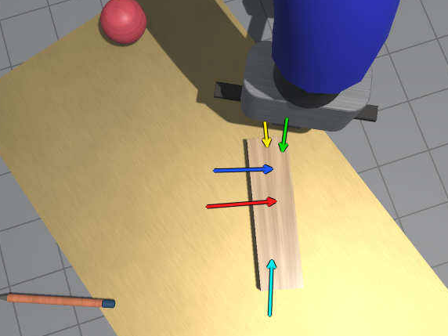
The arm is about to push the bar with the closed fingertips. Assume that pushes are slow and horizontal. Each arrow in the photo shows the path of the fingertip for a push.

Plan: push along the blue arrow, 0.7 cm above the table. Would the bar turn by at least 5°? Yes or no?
Yes
